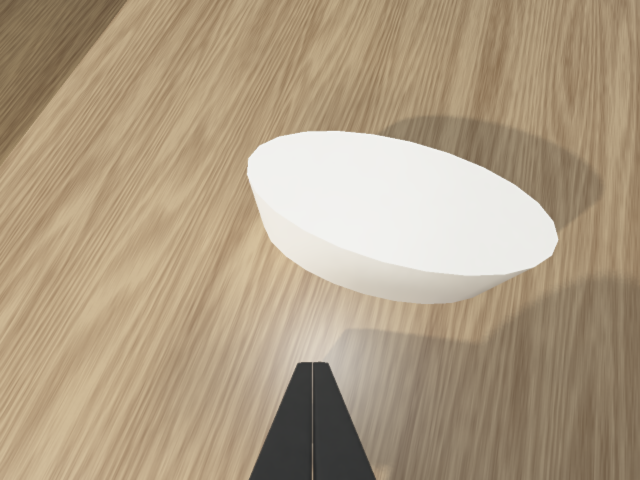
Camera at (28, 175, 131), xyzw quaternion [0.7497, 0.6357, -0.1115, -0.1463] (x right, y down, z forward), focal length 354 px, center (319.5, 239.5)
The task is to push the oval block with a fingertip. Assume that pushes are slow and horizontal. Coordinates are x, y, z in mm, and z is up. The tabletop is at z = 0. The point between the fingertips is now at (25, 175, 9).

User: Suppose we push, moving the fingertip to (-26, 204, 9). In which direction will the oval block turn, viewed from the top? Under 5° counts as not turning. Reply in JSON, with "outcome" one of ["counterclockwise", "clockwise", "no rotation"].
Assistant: {"outcome": "clockwise"}

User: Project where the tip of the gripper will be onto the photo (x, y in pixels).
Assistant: (364, 213)

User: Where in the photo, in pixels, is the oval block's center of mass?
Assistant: (384, 224)

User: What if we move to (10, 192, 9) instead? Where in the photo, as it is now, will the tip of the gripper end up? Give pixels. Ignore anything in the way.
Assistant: (354, 311)

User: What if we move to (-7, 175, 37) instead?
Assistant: (294, 245)
